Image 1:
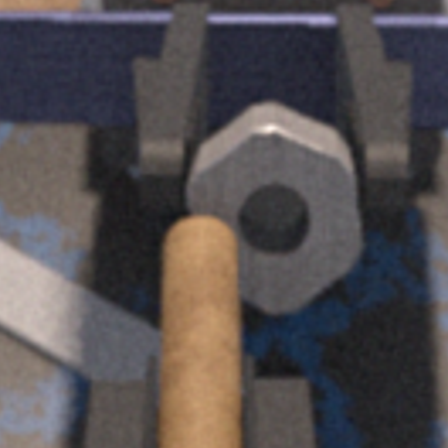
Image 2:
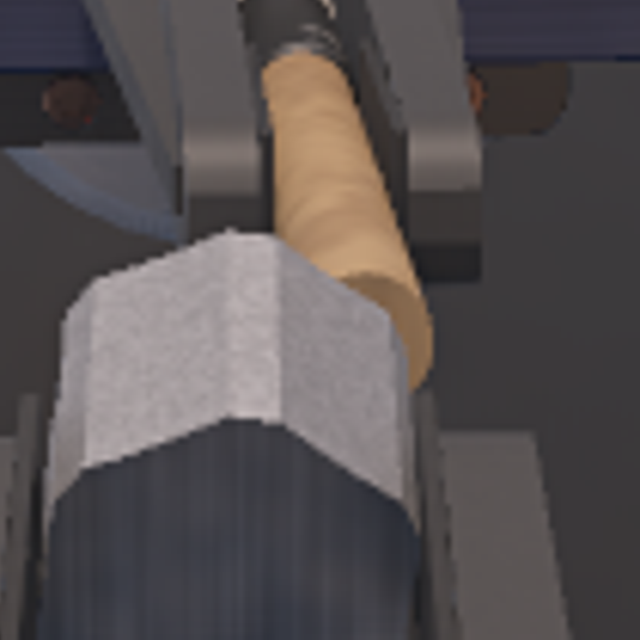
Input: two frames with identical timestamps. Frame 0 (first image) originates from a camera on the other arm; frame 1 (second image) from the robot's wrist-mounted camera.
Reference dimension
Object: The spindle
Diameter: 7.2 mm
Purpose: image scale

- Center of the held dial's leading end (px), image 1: (274, 220)
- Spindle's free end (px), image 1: (201, 248)
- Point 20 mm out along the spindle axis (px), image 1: (201, 142)
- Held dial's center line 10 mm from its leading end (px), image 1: (274, 199)
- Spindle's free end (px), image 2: (365, 342)
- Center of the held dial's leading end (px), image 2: (227, 390)
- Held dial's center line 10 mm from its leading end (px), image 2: (227, 524)
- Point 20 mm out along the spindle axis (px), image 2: (399, 466)
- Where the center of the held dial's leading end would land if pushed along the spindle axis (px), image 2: (223, 357)
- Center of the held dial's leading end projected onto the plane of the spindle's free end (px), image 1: (276, 253)
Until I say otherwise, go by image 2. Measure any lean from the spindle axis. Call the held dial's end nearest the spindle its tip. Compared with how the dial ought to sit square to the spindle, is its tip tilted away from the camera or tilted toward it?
Toward it
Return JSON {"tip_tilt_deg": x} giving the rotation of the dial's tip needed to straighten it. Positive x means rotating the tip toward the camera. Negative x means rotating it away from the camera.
{"tip_tilt_deg": -19}
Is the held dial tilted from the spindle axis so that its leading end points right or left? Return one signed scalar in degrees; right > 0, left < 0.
6
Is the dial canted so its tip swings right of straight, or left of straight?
Right
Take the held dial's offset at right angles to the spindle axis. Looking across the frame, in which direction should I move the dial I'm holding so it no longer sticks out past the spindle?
To the right.
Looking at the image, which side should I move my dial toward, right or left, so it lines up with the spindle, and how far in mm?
Right, 7.5 mm
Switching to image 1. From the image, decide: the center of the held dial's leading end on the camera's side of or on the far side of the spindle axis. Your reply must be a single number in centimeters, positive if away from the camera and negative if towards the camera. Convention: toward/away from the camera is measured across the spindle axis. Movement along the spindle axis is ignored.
0.08
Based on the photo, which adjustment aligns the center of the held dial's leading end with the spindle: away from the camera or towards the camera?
Towards
